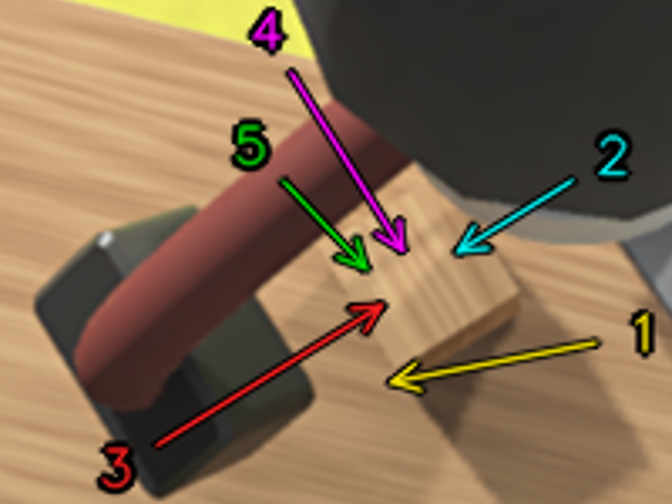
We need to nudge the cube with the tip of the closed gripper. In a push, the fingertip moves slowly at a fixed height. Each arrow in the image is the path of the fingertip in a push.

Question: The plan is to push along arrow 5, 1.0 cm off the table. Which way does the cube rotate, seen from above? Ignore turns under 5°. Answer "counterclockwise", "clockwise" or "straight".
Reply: counterclockwise
